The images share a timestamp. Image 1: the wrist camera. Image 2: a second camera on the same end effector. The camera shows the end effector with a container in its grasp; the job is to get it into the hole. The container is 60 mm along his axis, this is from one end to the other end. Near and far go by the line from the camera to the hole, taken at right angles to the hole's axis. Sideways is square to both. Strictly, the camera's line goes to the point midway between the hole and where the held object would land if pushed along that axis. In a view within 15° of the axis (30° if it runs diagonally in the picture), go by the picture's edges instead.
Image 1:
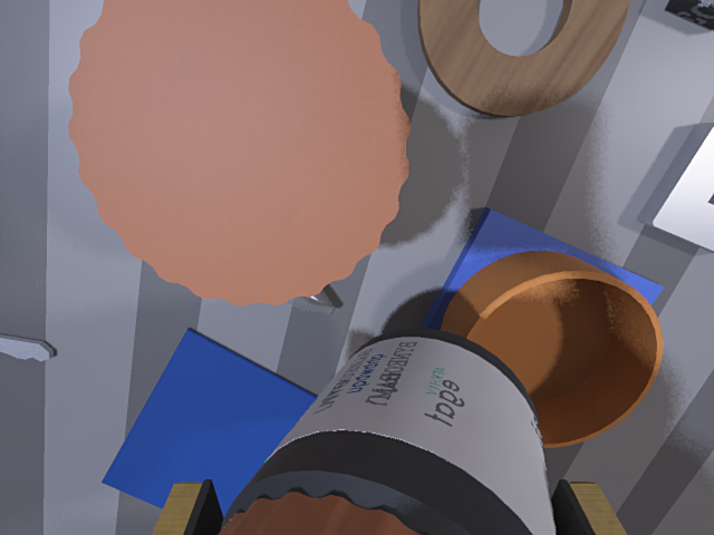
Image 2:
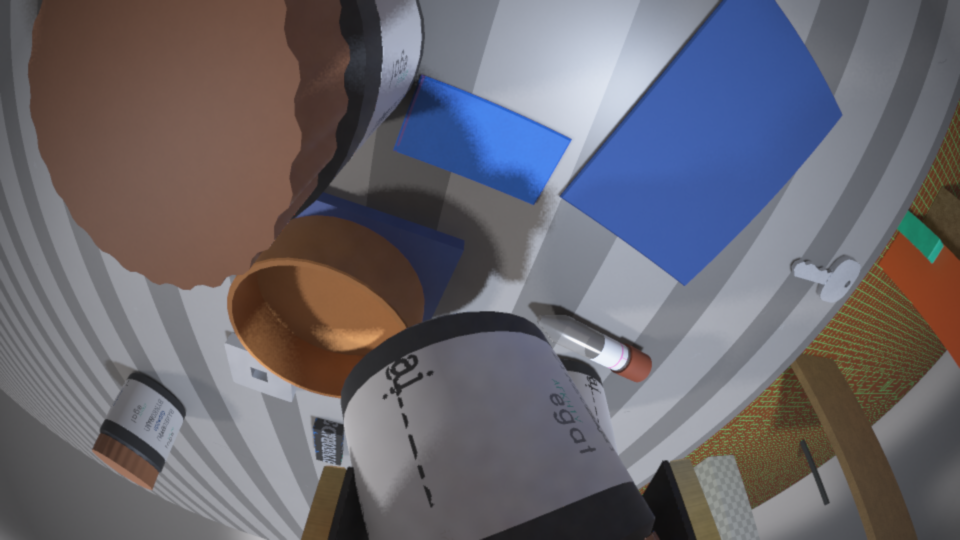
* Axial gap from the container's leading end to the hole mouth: 0.0139 m
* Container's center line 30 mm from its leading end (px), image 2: (496, 506)
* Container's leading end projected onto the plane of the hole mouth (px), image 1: (420, 381)
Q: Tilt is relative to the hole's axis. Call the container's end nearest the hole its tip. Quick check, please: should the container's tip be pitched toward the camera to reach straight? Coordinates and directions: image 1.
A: Yes
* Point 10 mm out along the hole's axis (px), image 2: (304, 371)
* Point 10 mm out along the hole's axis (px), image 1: (579, 391)
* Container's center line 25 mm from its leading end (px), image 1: (405, 500)
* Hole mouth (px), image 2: (315, 342)
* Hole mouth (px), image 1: (558, 368)
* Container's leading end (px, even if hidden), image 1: (429, 416)
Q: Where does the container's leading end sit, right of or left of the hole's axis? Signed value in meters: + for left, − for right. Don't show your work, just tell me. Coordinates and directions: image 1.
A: 0.0342
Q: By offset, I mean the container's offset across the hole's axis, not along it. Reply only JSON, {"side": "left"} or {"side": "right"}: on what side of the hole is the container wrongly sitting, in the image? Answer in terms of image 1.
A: {"side": "left"}
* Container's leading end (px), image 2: (446, 381)
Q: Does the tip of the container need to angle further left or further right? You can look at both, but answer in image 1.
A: Further left
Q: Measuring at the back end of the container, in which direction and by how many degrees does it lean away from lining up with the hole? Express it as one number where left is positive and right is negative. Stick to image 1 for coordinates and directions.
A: +16°
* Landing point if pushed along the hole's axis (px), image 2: (450, 335)
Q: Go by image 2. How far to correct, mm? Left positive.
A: 33.4 mm
